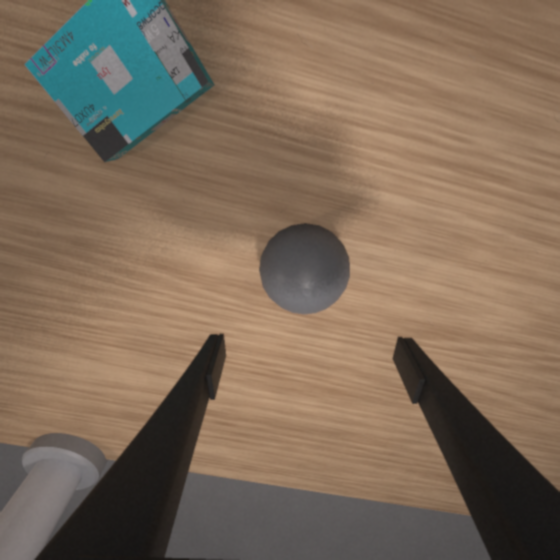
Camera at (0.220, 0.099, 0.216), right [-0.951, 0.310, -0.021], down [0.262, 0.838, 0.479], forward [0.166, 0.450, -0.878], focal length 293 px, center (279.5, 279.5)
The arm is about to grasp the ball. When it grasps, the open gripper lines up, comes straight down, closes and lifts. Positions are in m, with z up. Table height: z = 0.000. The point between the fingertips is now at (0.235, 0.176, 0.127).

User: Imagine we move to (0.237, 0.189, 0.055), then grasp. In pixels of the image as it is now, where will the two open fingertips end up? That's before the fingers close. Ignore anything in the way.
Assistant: (251, 284) and (356, 285)

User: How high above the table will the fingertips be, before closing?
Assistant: 0.055 m

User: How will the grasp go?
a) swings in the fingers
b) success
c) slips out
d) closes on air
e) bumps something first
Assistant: c

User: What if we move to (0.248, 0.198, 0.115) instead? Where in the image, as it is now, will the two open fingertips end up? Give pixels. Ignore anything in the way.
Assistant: (221, 368) and (363, 371)

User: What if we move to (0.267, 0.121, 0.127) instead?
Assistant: (70, 243) and (272, 245)
